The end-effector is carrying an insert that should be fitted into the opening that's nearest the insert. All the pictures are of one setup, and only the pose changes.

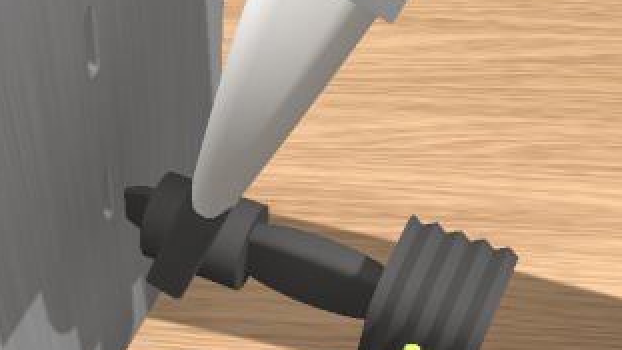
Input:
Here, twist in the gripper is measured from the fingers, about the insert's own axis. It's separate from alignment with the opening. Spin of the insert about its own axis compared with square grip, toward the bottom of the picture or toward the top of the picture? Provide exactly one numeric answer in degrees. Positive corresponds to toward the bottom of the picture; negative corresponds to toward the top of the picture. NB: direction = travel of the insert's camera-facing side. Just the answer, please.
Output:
1
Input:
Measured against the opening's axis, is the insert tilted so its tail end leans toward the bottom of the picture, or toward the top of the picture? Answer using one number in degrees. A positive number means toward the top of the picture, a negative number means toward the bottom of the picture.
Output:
0
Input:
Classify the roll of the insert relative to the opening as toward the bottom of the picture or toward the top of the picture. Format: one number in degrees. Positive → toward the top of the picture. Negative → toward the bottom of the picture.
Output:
0
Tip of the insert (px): (126, 202)
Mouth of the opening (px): (107, 195)

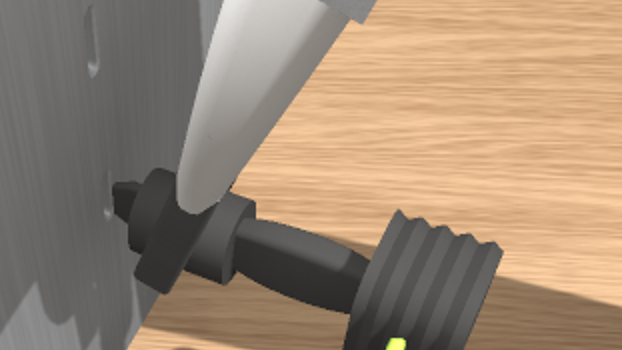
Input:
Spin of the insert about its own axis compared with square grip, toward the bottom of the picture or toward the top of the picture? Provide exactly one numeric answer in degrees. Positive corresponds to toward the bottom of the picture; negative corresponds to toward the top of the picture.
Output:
0
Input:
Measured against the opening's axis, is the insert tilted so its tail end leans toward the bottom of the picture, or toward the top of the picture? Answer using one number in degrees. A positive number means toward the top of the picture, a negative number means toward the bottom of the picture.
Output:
0
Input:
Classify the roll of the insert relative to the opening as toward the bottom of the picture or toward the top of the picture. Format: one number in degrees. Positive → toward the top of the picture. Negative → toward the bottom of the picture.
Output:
0
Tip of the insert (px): (114, 198)
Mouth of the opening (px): (107, 195)
